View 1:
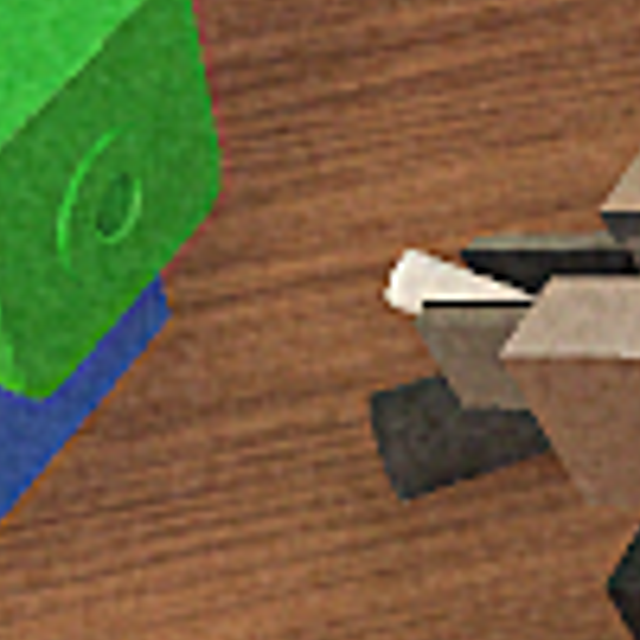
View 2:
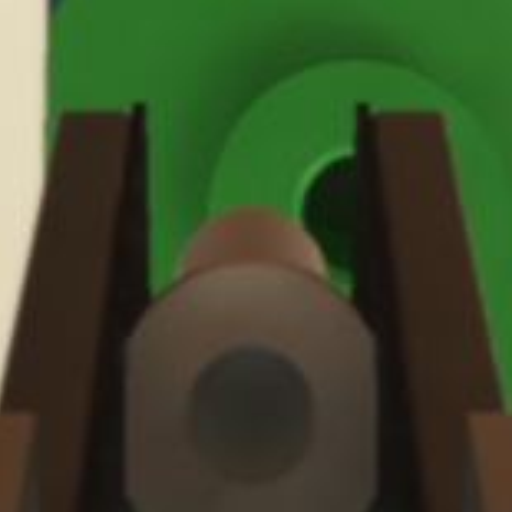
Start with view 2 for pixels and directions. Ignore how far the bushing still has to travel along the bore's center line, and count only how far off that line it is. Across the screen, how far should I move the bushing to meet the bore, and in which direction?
9 mm to the right
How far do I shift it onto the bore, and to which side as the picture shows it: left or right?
9 mm to the right
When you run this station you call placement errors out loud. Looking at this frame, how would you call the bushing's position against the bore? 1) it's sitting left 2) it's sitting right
1
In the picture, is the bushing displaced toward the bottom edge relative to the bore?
No
